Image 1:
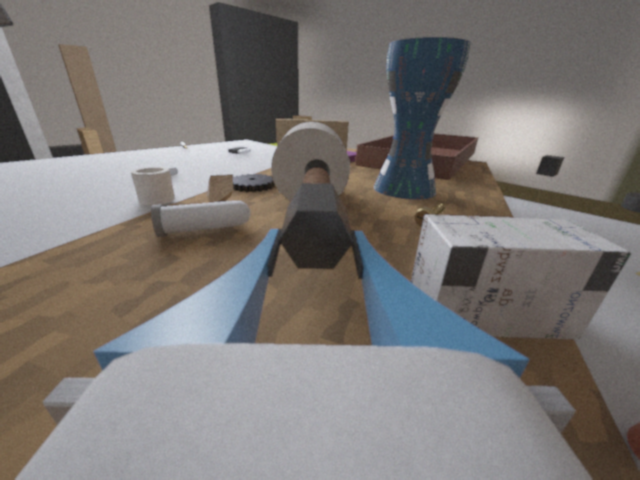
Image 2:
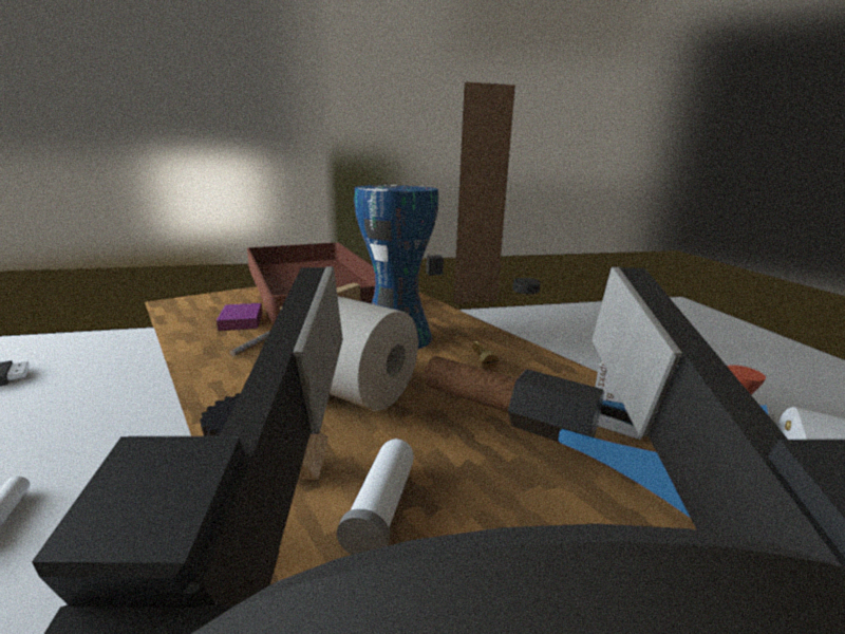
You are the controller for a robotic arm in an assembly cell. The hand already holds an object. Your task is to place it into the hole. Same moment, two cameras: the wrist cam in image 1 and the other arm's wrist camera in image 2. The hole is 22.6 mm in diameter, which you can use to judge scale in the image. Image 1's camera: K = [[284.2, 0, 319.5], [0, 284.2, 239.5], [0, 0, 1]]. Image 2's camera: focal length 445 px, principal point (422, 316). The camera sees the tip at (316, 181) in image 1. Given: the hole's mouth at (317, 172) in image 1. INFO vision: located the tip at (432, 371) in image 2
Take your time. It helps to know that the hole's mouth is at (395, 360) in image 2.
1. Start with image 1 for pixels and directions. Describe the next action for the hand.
It's lined up and straight, so guide it straight in.
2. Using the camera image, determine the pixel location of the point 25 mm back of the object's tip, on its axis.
(316, 190)
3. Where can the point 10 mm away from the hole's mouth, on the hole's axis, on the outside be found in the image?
(317, 175)
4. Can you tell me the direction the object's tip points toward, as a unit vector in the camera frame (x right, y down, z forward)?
[-0.01, -0.45, 0.89]
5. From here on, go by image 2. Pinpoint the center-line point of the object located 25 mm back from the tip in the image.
(466, 381)
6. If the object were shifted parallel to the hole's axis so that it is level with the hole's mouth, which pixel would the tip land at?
(395, 360)
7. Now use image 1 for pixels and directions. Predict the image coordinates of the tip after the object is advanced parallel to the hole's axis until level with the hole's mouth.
(317, 172)
